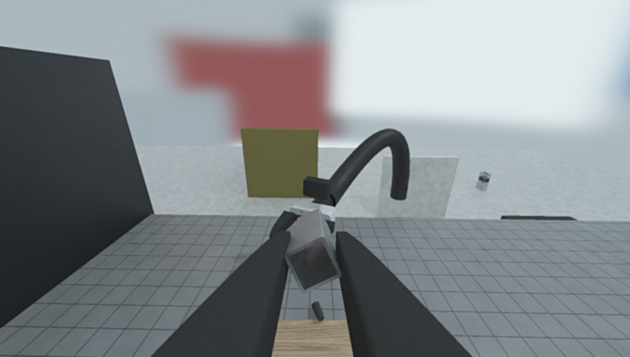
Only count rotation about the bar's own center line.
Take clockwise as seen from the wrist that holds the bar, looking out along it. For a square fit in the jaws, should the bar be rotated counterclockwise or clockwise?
Clockwise
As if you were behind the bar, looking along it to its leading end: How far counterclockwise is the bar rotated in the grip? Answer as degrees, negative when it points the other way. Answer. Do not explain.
26
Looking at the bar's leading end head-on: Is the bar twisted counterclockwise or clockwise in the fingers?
Clockwise
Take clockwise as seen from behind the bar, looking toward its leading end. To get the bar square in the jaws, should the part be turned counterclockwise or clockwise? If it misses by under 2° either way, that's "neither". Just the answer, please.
Clockwise
